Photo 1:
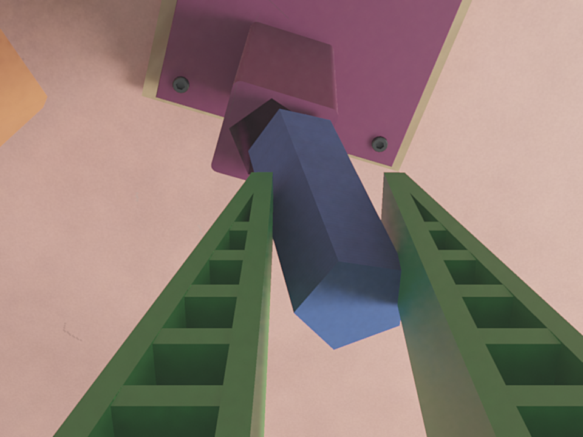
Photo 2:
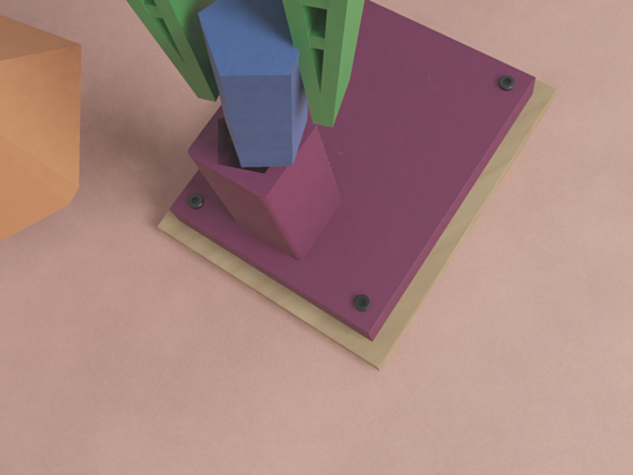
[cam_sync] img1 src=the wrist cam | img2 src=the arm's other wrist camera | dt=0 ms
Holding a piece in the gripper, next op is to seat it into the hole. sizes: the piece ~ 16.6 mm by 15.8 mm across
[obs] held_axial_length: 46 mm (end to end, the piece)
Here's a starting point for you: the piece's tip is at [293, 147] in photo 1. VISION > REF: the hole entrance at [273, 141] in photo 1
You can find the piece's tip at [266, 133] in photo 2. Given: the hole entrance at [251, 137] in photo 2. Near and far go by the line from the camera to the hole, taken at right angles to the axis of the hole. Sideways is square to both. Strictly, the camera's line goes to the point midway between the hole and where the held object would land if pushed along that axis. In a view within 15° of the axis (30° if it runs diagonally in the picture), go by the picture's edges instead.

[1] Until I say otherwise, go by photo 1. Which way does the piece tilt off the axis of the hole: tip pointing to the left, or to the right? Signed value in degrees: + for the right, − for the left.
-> -13.0

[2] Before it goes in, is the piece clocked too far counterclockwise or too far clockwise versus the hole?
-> counterclockwise
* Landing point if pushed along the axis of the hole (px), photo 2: [270, 140]
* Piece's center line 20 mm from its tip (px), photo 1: [315, 204]
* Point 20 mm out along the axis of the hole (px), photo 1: [266, 189]
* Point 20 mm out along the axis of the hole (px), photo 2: [225, 88]

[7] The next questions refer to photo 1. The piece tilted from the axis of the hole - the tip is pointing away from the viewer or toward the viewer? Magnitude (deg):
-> 3.7° toward

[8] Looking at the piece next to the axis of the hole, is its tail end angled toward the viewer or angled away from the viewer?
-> Away

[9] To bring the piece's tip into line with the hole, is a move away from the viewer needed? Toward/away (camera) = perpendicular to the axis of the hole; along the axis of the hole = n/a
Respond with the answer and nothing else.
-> Yes
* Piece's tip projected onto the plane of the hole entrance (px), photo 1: [294, 140]

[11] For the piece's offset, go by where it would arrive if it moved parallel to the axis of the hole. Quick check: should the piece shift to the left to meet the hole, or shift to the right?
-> It should shift to the left.
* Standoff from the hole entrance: 0.32 cm

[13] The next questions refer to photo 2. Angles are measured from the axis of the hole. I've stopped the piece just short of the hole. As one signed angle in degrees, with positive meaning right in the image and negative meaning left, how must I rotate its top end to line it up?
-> -6.0°
